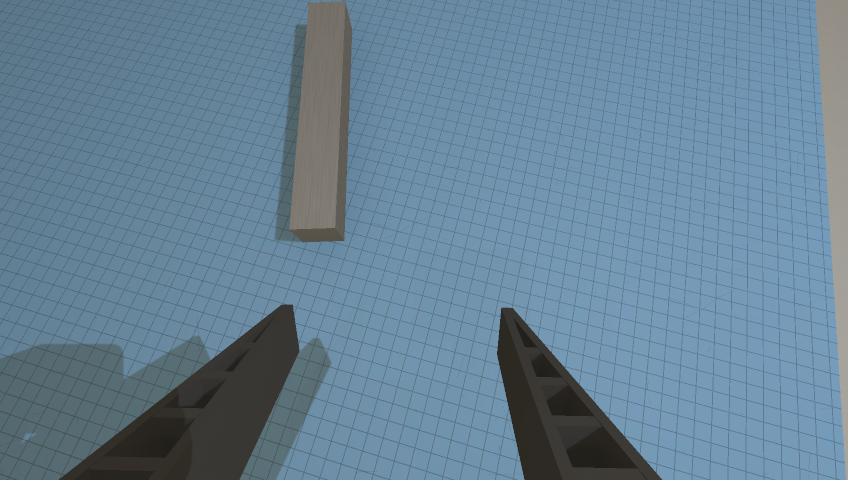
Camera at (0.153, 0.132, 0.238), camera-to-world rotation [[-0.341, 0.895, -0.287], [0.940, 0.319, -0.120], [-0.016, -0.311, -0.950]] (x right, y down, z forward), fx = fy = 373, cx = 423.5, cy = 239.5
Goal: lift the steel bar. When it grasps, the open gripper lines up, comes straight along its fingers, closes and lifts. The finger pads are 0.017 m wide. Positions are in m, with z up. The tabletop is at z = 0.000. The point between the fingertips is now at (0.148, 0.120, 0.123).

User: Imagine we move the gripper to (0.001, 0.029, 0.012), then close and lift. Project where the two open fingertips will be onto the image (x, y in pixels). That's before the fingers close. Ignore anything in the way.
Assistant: (324, 104) and (407, 104)

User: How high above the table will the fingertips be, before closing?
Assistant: 0.012 m

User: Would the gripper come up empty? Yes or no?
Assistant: Yes

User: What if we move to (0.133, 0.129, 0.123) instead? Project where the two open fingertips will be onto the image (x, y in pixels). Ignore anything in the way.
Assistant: (343, 293) and (540, 296)

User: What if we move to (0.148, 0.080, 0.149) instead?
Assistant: (117, 264) and (360, 267)

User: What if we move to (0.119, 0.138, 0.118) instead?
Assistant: (388, 267) and (574, 269)

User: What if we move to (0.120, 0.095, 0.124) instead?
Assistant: (264, 219) and (450, 221)

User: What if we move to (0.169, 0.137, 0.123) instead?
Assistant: (318, 421) and (537, 426)
